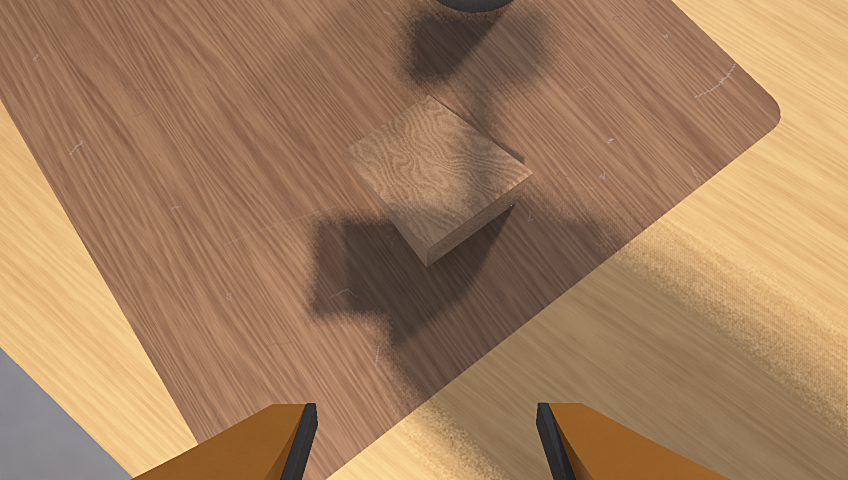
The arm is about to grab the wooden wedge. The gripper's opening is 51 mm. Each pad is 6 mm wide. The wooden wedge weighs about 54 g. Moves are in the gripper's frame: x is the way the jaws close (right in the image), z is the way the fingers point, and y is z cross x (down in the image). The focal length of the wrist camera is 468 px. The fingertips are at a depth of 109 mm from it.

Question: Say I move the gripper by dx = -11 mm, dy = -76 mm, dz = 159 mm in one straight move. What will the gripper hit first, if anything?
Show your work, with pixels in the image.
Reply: Path of the gripper's tip: (426, 412) to (402, 66)
Height above the table: 111 mm to 24 mm
Nothing is in the way.
Answer: Nothing
